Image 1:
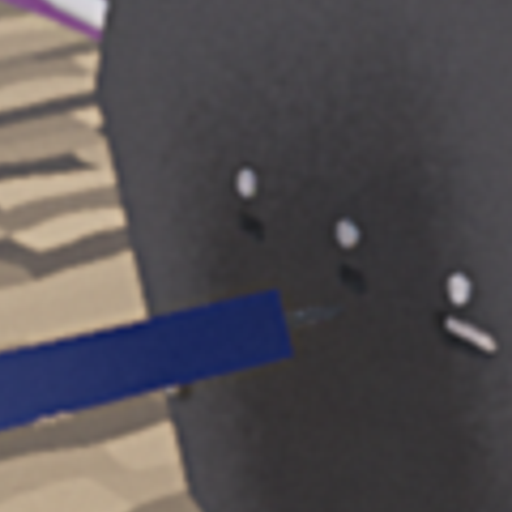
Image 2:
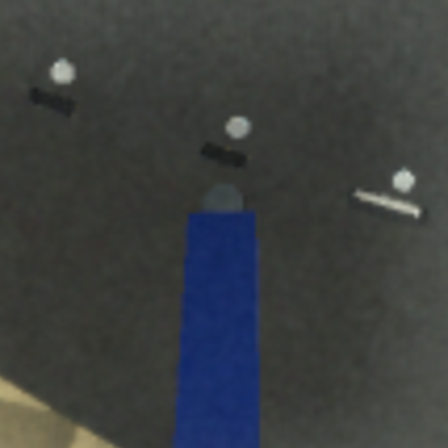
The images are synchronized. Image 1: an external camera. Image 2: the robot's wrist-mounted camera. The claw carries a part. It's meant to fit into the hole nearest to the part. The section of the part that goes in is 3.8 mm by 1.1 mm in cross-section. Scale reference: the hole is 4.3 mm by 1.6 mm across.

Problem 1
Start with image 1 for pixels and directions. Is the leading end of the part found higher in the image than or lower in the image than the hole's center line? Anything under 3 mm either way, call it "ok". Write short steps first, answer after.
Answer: Tip at (339,309), hole at (350,278)
Gap along the axis ≈ 1.6 mm
Pushed straight in, it lands at (356,305)
Its miss has a component of 27.6 px toward the bottom of the picture
Scale that way ≈ 12.55 px/mm
Offset = 27.6 / 12.55 = 2.2 mm
Answer: ok

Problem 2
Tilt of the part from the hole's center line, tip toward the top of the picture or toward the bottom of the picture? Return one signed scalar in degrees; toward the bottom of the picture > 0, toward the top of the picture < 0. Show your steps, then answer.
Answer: Tip at (339,309)
20 mm back along its center line: (121,361)
If it were straight, that would be at (116,359)
The difference has a component of 3.1 px toward the bottom of the picture
At about 13.08 px/mm, that's 3.1 / 13.08 = 0.2 mm
Its tail end leans asin(0.2 / 20) = 1° that way, so its tip points toward the top of the picture
Answer: -1

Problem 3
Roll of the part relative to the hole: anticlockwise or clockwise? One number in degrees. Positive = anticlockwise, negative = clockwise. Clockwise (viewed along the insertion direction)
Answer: 22

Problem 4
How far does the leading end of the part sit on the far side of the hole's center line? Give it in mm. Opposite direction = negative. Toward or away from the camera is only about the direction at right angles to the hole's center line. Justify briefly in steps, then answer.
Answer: Image 1: tip at (339,309), hole at (350,278)
Image 2: tip at (224,186), hole at (224,157)
Let g be the gap along the axis, d the offset away from image 1's camera, and s the offset downward in image 1
s ≈ 2.2 mm
In image 1 it looks 1.4 mm out along the axis: 0.88 g + 0.48 d = 1.4
In image 2 it looks 0.2 mm across the axis (right is positive): -0.99 d + 0.12 s = 0.2
Solving: g = 1.6 mm, d = 0.1 mm
Answer: 0.1

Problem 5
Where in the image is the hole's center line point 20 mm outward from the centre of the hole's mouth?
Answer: (129,327)

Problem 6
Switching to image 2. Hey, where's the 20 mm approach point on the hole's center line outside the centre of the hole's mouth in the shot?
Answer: (211,303)

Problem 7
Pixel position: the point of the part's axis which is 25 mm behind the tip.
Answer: (219,379)

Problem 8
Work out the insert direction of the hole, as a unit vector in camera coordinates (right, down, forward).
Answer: [0.04, -0.75, 0.66]

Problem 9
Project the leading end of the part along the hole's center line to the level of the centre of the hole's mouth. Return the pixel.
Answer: (225,175)
